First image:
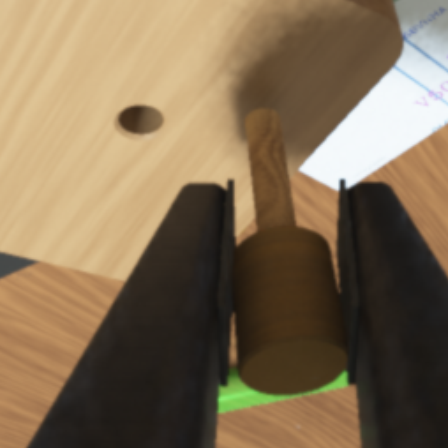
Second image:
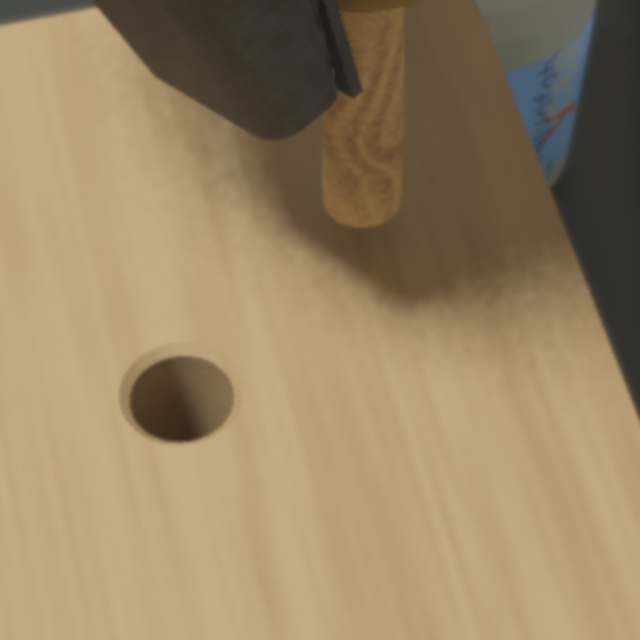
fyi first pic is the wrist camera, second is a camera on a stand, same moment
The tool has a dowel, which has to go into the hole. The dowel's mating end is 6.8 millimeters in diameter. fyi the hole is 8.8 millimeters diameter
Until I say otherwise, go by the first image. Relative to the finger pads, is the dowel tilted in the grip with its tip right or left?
left
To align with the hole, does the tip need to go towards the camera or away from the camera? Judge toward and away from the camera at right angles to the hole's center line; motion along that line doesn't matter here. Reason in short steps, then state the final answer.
The first image: tip at x=262, y=120, hole at x=140, y=123
The second image: tip at x=362, y=197, hole at x=181, y=393
Let g be the gap along the axis, d the offset away from the first image's camera, and s the offset to the right in the first image
s ≈ 23.5 mm
In the first image it looks -1.5 mm out along the axis: 0.75 g + 0.65 d - 0.06 s = -1.5
In the second image it looks 14.9 mm out along the axis: 0.57 g - 0.68 d + 0.45 s = 14.9
Solving: g = 3.1 mm, d = -3.7 mm
So: away
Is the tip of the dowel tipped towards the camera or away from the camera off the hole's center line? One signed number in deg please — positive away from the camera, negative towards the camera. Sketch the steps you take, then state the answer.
Tip at x=262, y=120
30 mm back along its center line: x=280, y=255
If it were straight, that would be at x=272, y=258
The difference has a component of 3.0 px towards the camera
At about 3.45 px/mm, that's 3.0 / 3.45 = 0.9 mm
Its tail end leans asin(0.9 / 30) = 2° that way, so its tip points away from the camera
So: 2
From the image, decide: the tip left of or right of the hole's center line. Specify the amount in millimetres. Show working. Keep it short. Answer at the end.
Tip at x=262, y=120, hole at x=140, y=123
Gap along the axis ≈ 3.0 mm
Pushed straight in, it lands at x=261, y=108
Its miss has a component of 120.8 px right
Scale that way ≈ 5.13 px/mm
Offset = 120.8 / 5.13 = 23.5 mm
So: right, 23.5 mm
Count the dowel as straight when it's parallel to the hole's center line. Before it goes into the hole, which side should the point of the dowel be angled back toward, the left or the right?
It should be angled back toward the right.
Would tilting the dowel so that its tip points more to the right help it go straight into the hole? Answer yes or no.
yes
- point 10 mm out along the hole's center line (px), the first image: x=137, y=164
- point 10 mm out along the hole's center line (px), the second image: x=172, y=322
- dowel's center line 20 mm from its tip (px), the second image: x=362, y=33
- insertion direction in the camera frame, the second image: [0.06, 0.63, 0.77]
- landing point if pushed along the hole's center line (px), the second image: x=362, y=219
